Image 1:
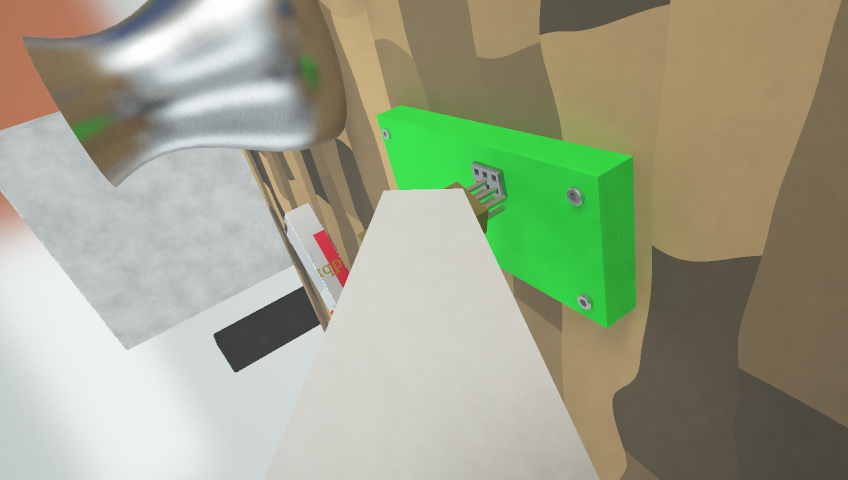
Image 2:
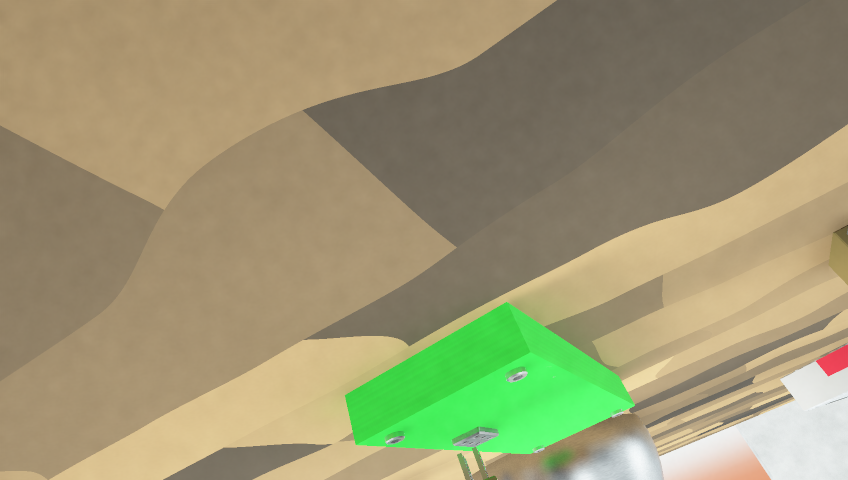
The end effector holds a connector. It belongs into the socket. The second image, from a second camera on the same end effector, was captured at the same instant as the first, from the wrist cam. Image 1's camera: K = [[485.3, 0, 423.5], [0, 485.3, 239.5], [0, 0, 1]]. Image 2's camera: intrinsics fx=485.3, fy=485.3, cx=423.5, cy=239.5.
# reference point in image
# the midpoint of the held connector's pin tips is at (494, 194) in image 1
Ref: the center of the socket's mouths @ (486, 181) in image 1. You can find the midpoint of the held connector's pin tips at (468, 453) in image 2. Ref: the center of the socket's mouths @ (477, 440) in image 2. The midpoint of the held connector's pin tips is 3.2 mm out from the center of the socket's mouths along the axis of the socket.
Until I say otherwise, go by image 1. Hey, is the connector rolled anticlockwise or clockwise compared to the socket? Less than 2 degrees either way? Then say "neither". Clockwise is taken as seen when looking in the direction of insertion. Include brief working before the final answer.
Across its tip, its midline runs from (484, 185) to (505, 203)
Matched to the socket, that would run from (484, 190) to (505, 198)
So it's rolled about 22° clockwise
So: Clockwise

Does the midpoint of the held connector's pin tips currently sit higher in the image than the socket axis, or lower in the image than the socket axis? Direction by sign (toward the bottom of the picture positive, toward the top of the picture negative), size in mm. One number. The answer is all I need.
3.8

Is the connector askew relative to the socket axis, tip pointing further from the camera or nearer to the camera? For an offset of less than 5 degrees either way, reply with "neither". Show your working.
If it were straight, the connector would be seen about 59° from end-on
It's seen about 60° from end-on
Its rear end leans 60 - 59 = 1° further from the camera, so its tip points nearer to the camera
So: neither

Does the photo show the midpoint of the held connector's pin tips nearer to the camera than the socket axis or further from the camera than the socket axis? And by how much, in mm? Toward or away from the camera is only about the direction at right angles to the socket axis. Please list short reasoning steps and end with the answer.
Image 1: tip at (494, 194), socket at (486, 181)
Image 2: tip at (468, 453), socket at (477, 440)
Let g be the gap along the axis, d the offset away from image 1's camera, and s the offset downward in image 1
s ≈ 3.8 mm
In image 1 it looks -0.4 mm out along the axis: 0.86 g + 0.51 d - 0.01 s = -0.4
In image 2 it looks -2.8 mm across the axis (right is positive): 0.81 d + 0.58 s = -2.8
Solving: g = 3.2 mm, d = -6.2 mm
So: Nearer, 6.2 mm

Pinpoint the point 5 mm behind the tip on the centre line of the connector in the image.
(478, 203)

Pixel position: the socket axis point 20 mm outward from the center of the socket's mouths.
(422, 215)

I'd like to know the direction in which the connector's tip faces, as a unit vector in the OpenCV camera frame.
[0.82, -0.46, 0.35]

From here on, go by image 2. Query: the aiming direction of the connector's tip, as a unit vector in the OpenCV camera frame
[-0.32, -0.76, 0.56]

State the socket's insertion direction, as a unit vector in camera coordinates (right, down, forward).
[-0.30, -0.77, 0.56]

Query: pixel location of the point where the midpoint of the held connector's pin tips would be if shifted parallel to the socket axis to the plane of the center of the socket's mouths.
(463, 439)

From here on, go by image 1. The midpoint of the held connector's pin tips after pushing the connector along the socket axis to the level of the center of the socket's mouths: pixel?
(504, 188)

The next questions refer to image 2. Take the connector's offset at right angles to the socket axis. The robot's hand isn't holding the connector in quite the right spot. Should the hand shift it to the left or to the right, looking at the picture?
It should shift it to the right.

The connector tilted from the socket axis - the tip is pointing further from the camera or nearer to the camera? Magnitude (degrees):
0 degrees
